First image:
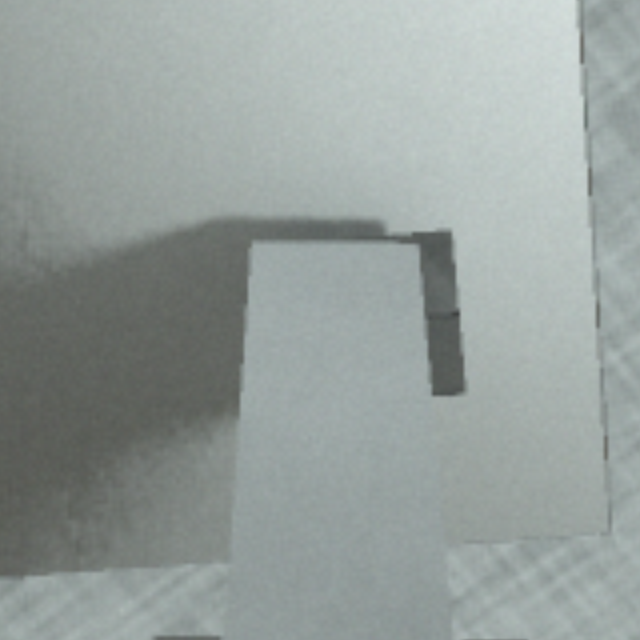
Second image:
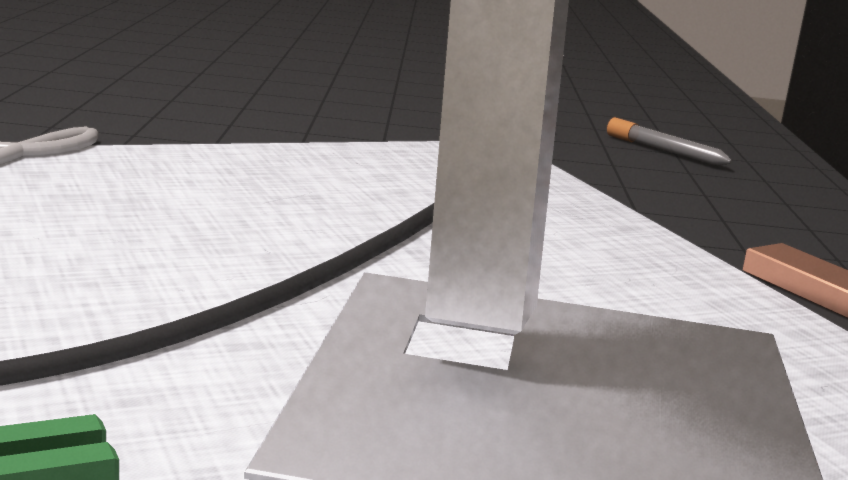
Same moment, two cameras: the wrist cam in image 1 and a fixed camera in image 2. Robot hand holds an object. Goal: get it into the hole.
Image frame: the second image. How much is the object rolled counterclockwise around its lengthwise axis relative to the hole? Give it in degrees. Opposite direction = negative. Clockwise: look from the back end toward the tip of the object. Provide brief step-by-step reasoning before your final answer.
Across its tip, its midline runs from [442, 310] to [522, 322]
Matched to the hole, that would run from [441, 312] to [523, 321]
So it's rolled about 6° clockwise
Final answer: -6
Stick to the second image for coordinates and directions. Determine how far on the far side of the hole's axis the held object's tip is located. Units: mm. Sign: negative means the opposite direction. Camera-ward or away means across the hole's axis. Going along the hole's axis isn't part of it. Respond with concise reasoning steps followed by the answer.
The second image: tip at [482, 316], hole at [461, 340]
The first image: tip at [334, 313], hole at [372, 320]
Let g be the gap along the axis, d the offset away from the second image's camera, and s the offset to the right in the second image
s ≈ 3.2 mm
In the second image it looks 4.8 mm out along the axis: 0.91 g + 0.4 d = 4.8
In the first image it looks -0.4 mm out along the axis: 0.35 g + 0.91 d + 0.22 s = -0.4
Solving: g = 7.0 mm, d = -3.9 mm
Final answer: -3.9
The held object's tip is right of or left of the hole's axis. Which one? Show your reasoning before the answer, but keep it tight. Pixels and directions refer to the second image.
Tip at [482, 316], hole at [461, 340]
Gap along the axis ≈ 7.0 mm
Pushed straight in, it lands at [477, 351]
Its miss has a component of 17.4 px right
Scale that way ≈ 5.38 px/mm
Offset = 17.4 / 5.38 = 3.2 mm
Final answer: Right
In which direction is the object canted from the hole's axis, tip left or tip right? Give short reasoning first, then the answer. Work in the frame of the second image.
Tip at [482, 316]
50 mm back along its center line: [508, 40]
If it were straight, that would be at [517, 44]
The difference has a component of 9.4 px left
At about 5.87 px/mm, that's 9.4 / 5.87 = 1.6 mm
Its back end leans asin(1.6 / 50) = 2° that way, so its tip points right
Final answer: Right
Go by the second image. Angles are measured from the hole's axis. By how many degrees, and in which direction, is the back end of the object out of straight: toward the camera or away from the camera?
6°, away from the camera
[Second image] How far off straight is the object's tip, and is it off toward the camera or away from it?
6°, toward the camera
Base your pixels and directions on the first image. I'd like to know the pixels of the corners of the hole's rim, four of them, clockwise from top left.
[275, 244], [452, 229], [466, 394], [295, 407]
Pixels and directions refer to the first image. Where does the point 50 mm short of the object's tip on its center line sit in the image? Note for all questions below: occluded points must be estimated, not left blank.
[336, 560]
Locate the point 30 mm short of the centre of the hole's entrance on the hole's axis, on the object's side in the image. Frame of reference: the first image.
[363, 427]
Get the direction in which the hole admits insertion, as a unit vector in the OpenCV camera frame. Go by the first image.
[0.05, -0.41, 0.91]
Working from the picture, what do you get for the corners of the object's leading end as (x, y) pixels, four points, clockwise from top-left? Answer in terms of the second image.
[451, 300], [529, 311], [515, 334], [432, 321]
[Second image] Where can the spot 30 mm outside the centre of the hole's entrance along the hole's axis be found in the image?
[480, 188]
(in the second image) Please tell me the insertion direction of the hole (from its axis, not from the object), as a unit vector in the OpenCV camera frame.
[-0.10, 0.94, 0.33]
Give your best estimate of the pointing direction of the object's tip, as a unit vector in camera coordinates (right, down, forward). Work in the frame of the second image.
[-0.08, 0.97, 0.23]
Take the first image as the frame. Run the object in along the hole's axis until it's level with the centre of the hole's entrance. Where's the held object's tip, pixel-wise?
[337, 291]
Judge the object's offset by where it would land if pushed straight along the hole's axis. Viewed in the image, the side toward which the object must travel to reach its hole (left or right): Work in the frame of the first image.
Right
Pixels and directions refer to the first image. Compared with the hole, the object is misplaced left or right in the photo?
Left
